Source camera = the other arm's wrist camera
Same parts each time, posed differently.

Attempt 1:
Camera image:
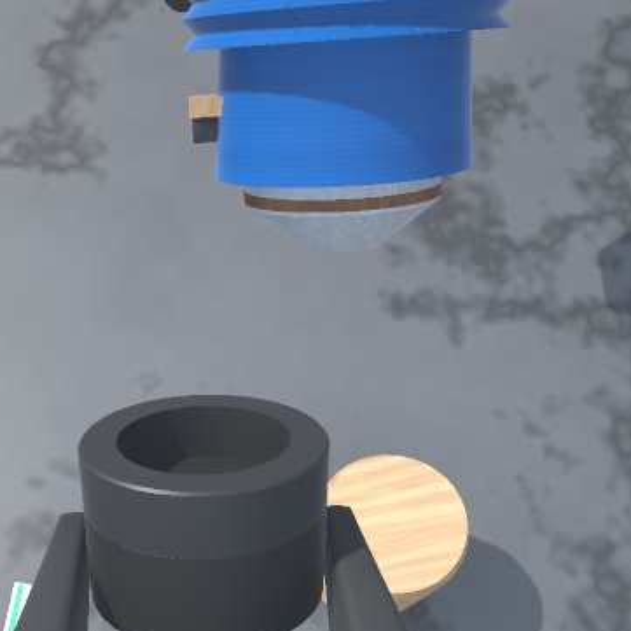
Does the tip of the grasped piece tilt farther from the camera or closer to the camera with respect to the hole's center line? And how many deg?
1° closer
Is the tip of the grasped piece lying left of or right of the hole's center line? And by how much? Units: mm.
17.4 mm right
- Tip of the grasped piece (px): (340, 244)

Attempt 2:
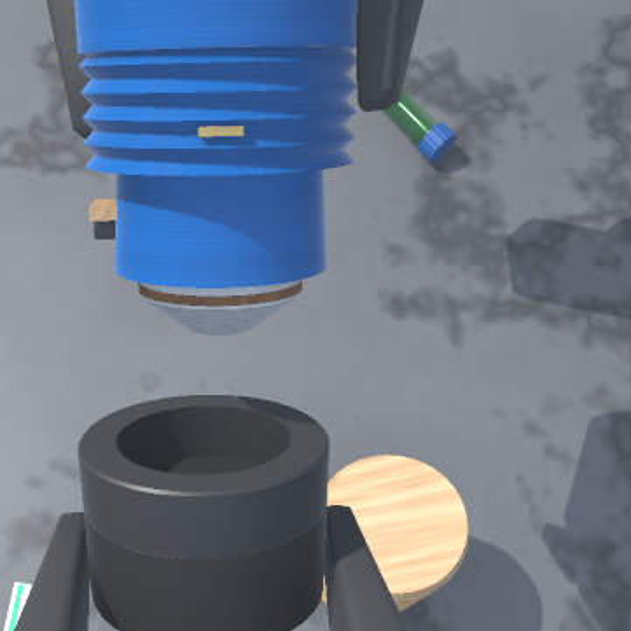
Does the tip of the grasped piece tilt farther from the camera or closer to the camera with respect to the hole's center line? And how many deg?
2° closer
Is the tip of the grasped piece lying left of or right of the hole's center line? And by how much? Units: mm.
2.8 mm right
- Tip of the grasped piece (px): (220, 327)

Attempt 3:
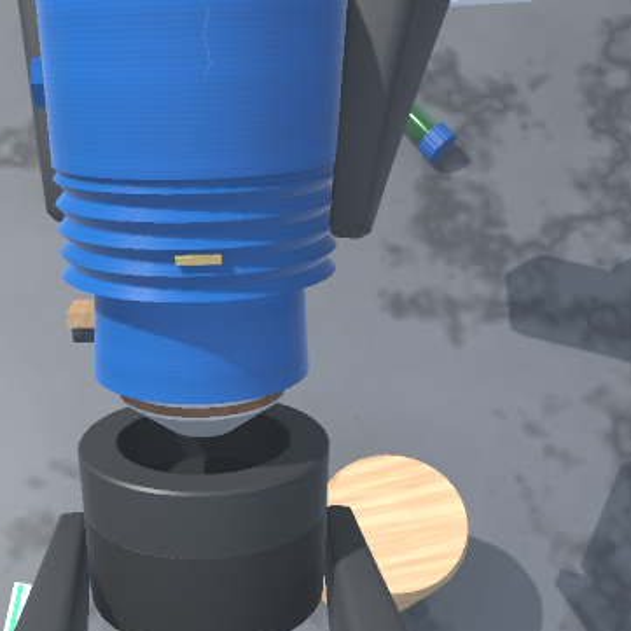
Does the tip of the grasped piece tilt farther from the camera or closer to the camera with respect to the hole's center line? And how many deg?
0°
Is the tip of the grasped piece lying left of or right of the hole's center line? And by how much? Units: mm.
0.0 mm
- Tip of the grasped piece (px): (202, 424)

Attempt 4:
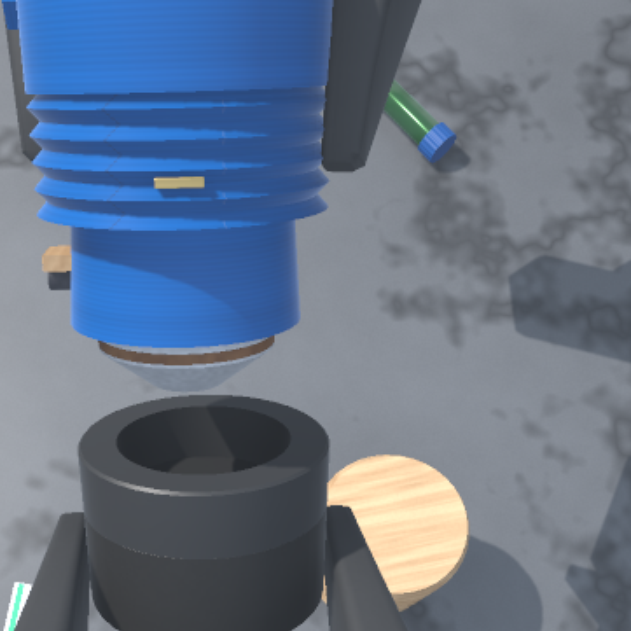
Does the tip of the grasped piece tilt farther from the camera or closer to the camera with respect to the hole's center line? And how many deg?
2° closer
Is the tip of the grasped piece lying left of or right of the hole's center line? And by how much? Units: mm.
1.9 mm left
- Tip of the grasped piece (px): (187, 380)

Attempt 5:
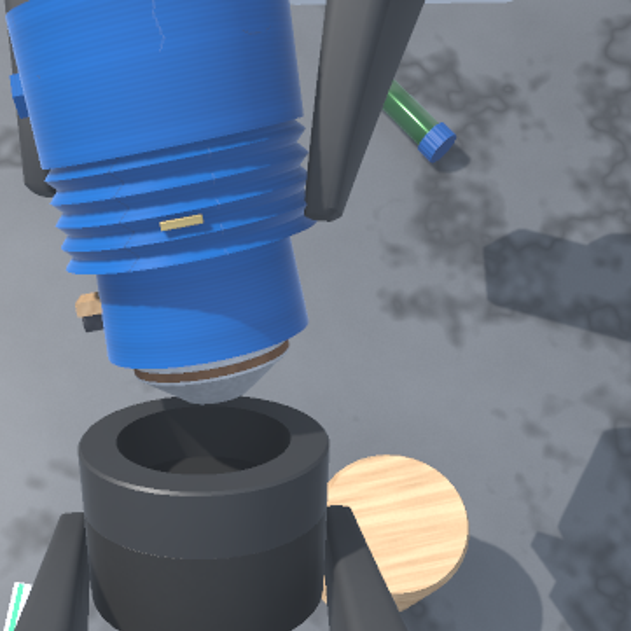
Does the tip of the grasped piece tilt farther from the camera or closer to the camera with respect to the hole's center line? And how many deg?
4° closer
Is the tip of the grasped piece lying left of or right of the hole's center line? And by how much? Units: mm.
2.2 mm right
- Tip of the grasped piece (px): (217, 393)

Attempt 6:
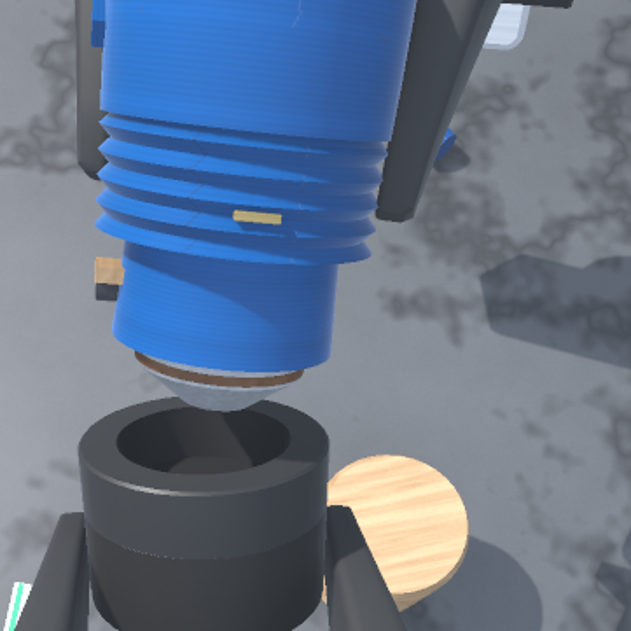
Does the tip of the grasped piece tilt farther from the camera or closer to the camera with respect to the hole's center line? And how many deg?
2° closer
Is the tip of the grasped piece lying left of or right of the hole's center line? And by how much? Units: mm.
1.7 mm right
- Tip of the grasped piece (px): (214, 399)

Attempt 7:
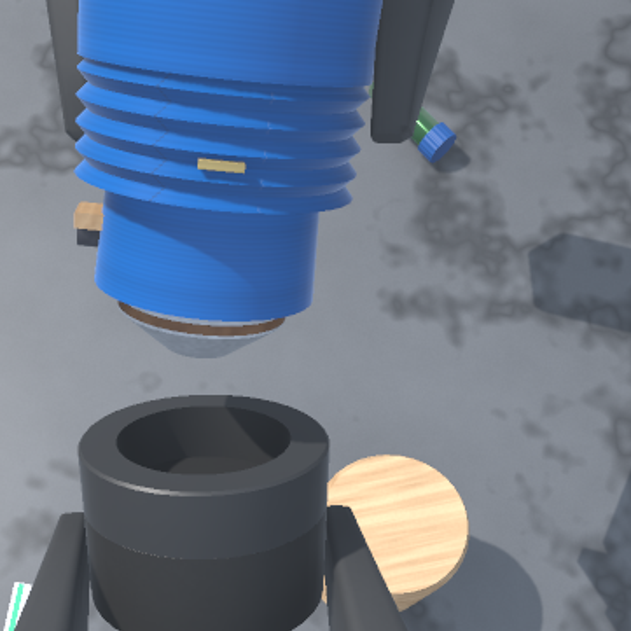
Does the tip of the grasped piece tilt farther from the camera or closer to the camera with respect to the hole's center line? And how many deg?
2° farther
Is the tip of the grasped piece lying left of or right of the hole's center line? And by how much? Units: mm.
0.4 mm left
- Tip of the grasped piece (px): (198, 346)

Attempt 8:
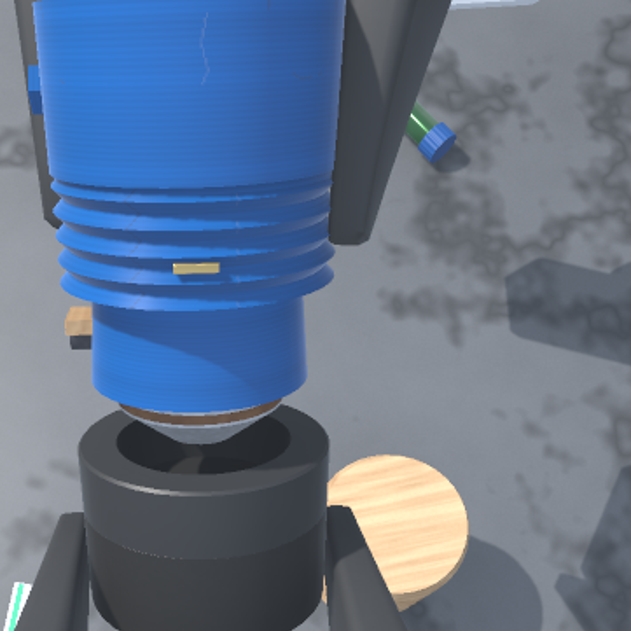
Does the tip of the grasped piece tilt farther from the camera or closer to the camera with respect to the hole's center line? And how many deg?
0°
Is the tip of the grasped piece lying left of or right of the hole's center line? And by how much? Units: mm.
0.3 mm left
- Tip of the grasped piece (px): (201, 431)
